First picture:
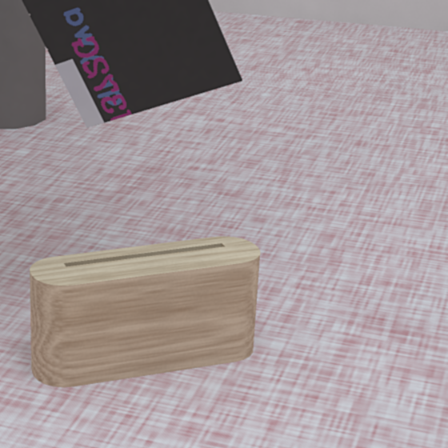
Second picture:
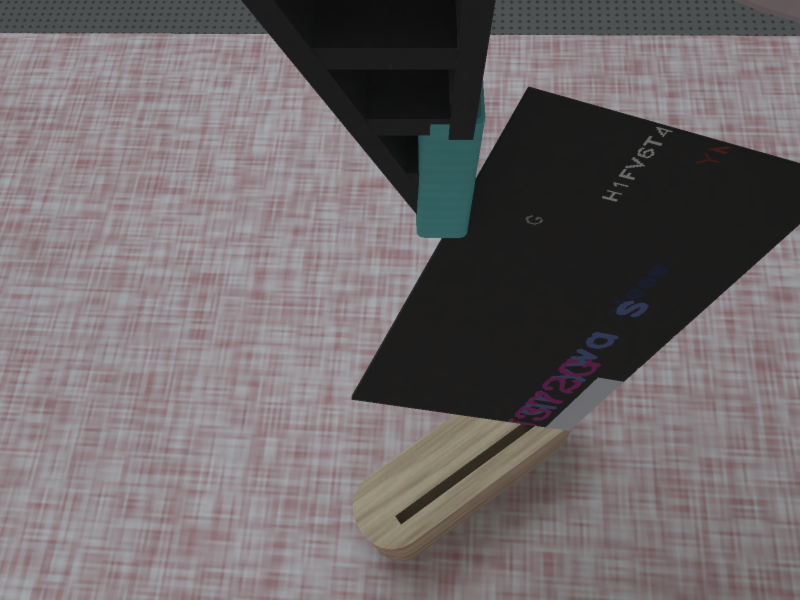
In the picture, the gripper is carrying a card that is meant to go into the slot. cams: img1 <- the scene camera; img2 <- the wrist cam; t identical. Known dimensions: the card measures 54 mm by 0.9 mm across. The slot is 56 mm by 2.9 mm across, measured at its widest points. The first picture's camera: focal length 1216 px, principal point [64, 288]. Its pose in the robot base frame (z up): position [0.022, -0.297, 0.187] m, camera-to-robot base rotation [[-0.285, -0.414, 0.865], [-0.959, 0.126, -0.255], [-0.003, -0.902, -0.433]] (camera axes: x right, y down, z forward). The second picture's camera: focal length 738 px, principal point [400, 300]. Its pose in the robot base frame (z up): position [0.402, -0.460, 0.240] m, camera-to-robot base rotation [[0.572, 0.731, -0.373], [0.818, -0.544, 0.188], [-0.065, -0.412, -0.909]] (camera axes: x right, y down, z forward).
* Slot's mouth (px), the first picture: [145, 254]
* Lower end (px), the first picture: [162, 105]
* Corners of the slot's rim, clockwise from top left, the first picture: [63, 263], [221, 243], [225, 246], [66, 266]
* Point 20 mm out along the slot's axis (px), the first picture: [147, 198]
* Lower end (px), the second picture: [464, 414]
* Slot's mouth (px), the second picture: [476, 462]
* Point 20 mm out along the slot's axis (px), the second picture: [478, 447]
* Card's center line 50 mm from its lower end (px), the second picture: [573, 285]
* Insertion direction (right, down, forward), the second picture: [0.07, 0.41, 0.91]
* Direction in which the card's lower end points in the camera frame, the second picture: [-0.32, 0.58, 0.75]
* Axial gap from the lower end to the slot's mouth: 52 mm
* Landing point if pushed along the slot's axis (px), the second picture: [462, 462]
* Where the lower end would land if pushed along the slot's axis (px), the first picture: [157, 256]

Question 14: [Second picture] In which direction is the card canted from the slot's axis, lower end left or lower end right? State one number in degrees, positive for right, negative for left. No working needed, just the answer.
-22

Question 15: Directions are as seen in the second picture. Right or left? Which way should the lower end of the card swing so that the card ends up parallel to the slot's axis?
Right

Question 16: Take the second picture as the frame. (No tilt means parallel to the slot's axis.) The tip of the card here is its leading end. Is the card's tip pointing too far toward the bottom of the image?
Yes

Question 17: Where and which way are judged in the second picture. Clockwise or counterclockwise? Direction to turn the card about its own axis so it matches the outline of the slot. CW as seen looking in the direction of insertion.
Counterclockwise

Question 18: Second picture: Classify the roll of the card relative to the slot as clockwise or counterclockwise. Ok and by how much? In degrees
Clockwise, 35°

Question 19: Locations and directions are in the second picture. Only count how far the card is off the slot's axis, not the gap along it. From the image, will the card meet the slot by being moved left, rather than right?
No

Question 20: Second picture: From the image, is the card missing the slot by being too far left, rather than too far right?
Yes

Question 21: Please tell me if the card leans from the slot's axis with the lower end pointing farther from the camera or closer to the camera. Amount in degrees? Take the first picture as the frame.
Farther, 7°

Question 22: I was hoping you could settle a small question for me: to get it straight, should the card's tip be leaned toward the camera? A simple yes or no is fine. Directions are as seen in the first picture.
Yes
